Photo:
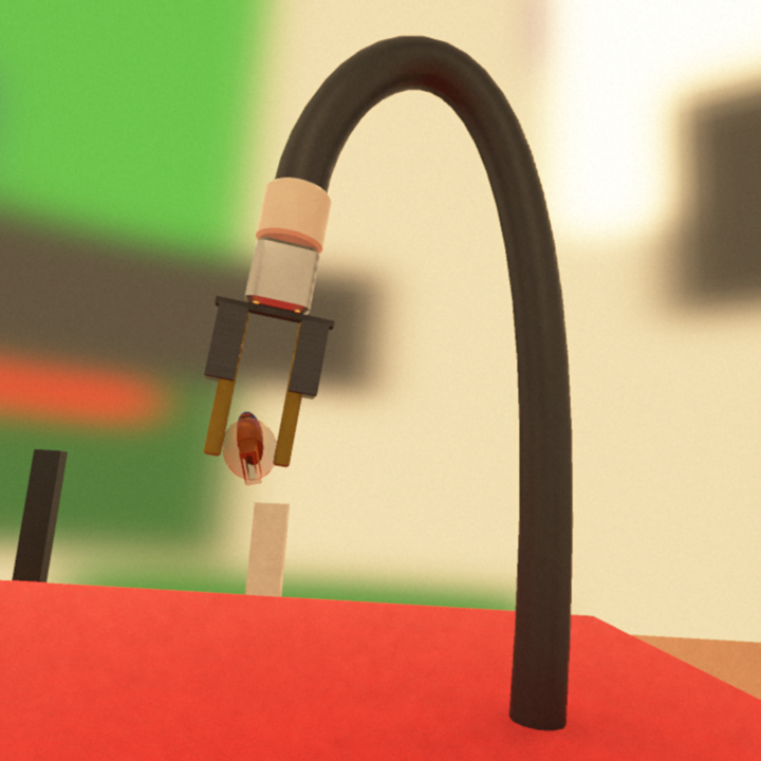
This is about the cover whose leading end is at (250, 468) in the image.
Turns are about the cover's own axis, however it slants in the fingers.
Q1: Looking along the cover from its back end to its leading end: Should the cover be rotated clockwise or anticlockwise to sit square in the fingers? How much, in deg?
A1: anticlockwise, 19°

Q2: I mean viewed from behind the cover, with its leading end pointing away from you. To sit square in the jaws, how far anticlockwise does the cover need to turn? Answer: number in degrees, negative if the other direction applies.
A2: 19
